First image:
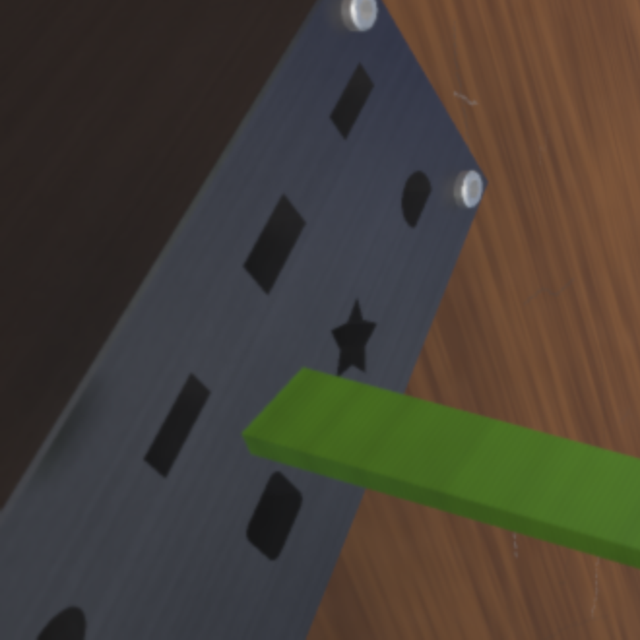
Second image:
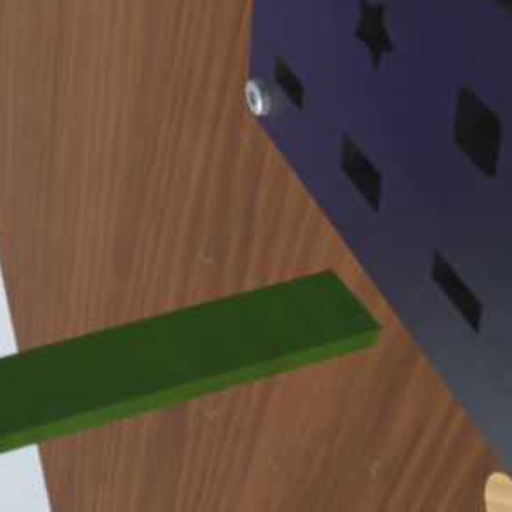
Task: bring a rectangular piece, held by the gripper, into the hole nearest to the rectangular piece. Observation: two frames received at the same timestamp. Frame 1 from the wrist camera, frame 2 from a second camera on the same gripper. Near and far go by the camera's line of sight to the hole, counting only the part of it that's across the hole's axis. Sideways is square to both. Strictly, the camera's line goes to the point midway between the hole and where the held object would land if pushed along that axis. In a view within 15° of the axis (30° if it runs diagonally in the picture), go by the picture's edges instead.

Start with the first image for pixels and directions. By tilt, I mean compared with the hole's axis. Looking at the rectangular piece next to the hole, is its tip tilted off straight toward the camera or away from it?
Its tip is tilted off away from the camera.

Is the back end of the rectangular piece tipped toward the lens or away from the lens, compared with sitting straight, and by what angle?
Toward the lens, 5°

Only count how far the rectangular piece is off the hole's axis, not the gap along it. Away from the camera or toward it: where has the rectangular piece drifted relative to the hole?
Toward it

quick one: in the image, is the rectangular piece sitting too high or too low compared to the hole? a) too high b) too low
a

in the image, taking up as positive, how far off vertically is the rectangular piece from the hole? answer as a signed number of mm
+1 mm

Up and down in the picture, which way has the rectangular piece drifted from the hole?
Up

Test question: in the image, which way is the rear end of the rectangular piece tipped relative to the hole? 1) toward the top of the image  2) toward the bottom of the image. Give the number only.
2

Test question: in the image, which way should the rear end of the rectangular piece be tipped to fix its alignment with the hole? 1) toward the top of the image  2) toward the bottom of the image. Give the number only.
1

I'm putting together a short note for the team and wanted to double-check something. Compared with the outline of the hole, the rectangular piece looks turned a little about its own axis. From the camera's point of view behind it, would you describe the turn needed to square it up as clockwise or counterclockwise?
Counterclockwise

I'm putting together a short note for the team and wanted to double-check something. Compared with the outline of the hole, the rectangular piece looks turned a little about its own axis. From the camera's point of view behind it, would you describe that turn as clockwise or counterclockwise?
Clockwise
